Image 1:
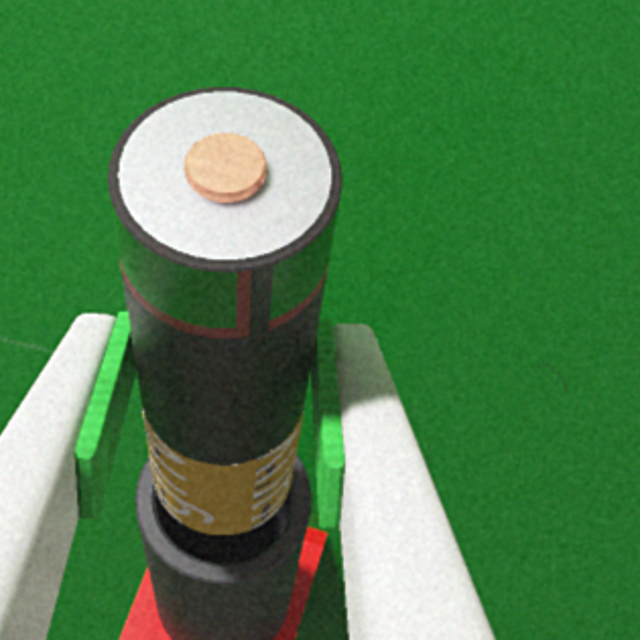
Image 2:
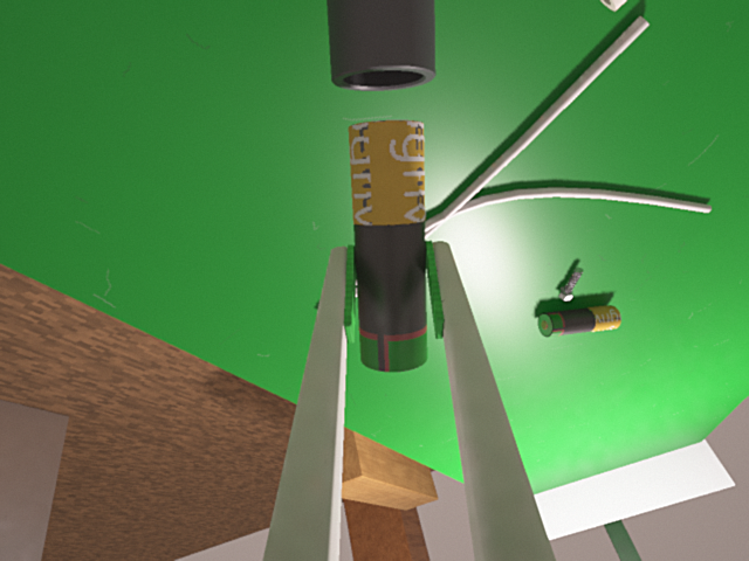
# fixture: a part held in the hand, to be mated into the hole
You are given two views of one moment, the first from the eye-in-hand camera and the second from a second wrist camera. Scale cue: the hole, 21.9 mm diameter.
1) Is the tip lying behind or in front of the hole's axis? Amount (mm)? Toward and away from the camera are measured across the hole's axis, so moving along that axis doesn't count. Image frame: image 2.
0.0 mm
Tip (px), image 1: (222, 469)
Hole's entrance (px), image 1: (224, 496)
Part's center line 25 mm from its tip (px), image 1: (223, 395)
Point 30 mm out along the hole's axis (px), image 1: (225, 416)
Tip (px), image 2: (385, 124)
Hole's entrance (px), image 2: (383, 80)
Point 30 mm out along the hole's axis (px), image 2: (387, 192)
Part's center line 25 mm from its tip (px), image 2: (388, 214)
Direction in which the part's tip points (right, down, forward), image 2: [-0.04, -0.97, -0.22]
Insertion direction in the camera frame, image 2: [-0.04, -0.97, -0.22]
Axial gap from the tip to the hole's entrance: 11.4 mm
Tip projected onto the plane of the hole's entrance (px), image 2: (384, 80)
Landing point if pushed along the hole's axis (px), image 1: (222, 496)
